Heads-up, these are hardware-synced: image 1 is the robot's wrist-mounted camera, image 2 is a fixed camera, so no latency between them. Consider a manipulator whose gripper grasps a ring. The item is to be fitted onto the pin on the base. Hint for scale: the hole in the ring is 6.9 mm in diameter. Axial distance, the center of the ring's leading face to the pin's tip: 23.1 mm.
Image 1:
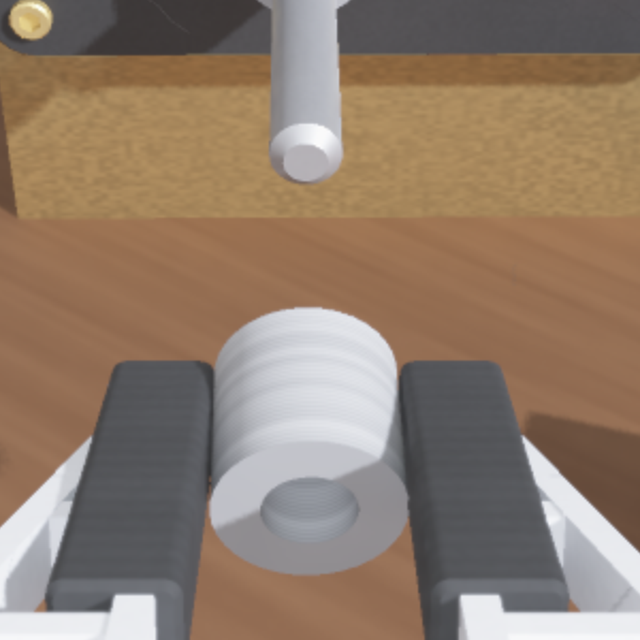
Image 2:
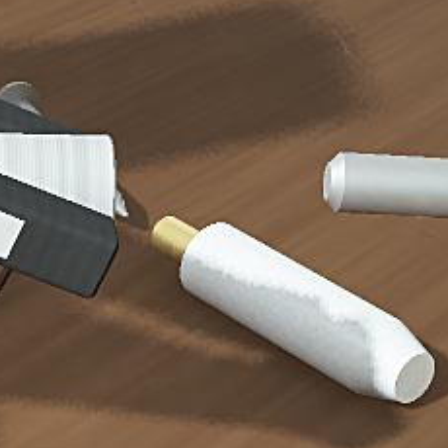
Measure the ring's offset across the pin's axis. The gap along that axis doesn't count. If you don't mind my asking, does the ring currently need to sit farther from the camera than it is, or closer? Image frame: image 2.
closer

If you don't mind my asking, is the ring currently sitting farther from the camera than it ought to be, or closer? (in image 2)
farther

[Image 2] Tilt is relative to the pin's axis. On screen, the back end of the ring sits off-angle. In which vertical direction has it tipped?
Down

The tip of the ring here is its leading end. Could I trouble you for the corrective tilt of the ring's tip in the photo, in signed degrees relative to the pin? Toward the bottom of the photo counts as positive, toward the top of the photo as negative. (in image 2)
+2°

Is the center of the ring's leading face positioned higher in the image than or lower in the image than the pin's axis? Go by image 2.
Lower

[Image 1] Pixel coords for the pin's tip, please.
(305, 162)

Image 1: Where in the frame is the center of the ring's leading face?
(305, 373)

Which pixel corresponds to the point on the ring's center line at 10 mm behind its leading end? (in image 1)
(308, 471)

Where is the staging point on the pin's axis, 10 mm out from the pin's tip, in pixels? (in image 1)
(306, 231)

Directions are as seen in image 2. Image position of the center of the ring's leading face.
(108, 200)

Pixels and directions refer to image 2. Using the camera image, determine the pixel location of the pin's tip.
(327, 181)

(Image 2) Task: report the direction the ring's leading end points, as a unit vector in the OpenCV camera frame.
[1.00, 0.02, 0.01]

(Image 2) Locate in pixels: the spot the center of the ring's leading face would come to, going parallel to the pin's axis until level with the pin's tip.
(321, 212)

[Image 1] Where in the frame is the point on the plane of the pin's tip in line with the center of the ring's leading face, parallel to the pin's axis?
(303, 197)
